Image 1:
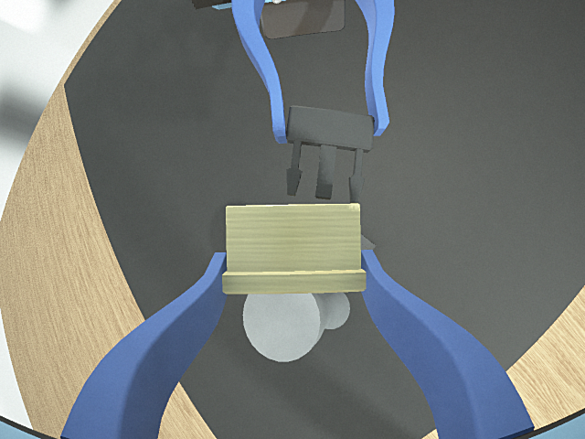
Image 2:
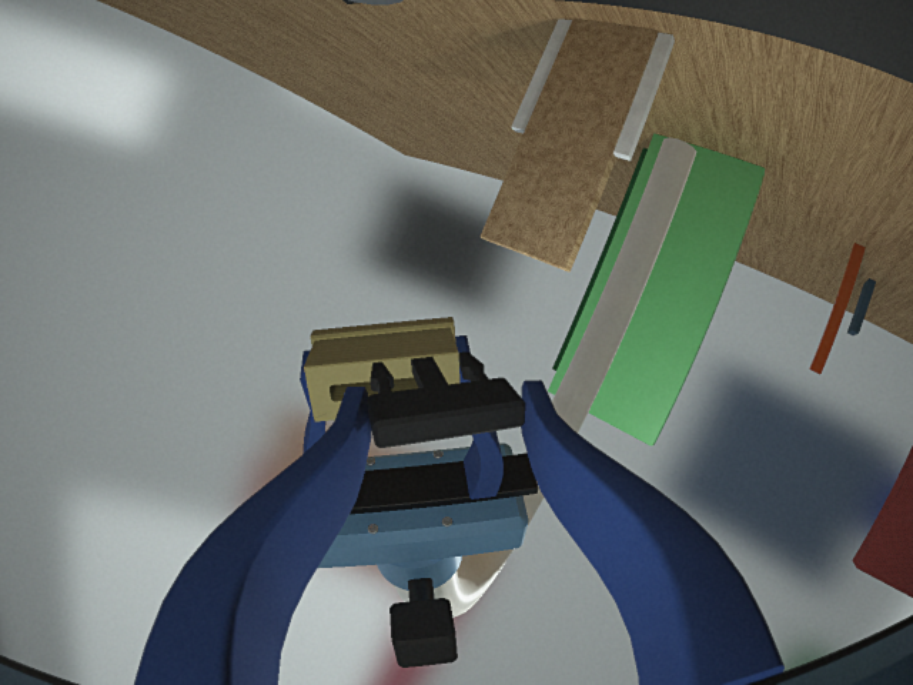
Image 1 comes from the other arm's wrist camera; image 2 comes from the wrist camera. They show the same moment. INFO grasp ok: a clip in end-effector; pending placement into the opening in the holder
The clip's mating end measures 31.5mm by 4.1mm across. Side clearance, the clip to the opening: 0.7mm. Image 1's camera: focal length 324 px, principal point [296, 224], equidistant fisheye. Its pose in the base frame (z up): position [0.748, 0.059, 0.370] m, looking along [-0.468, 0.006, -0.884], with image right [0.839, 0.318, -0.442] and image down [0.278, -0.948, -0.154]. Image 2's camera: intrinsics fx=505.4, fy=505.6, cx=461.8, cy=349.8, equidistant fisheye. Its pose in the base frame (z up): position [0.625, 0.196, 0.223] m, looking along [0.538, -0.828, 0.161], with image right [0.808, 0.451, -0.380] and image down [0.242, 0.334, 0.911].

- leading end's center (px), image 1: [322, 198]
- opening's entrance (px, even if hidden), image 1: [292, 206]
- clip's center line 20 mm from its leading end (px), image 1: [328, 150]
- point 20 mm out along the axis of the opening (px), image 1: [291, 153]
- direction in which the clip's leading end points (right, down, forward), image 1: [-0.12, 0.99, -0.02]
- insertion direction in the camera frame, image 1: [0.02, 1.00, -0.03]
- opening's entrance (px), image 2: [383, 388]
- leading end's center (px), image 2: [421, 363]
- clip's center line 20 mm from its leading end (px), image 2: [436, 393]
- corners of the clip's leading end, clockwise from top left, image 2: [372, 362], [469, 351], [469, 364], [373, 376]
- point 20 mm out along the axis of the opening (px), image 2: [382, 421]
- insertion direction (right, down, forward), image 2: [-0.12, -0.37, 0.92]
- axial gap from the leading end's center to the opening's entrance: 3.7 mm
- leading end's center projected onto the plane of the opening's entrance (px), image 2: [421, 358]
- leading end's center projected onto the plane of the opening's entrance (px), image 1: [323, 208]

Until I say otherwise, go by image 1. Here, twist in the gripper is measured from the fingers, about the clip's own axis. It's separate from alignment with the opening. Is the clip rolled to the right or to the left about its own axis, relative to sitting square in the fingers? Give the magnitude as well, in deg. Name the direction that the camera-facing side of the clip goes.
0.0°

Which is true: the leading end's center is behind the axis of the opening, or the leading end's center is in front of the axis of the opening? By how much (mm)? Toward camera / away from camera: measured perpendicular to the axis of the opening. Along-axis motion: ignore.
9.1 mm behind

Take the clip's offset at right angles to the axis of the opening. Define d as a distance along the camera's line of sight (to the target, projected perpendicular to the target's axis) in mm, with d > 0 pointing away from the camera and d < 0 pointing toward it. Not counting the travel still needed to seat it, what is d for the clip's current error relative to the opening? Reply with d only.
9.1

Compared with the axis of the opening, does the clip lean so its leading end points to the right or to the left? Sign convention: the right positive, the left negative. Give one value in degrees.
-8.0

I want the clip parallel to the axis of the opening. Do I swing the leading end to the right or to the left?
right
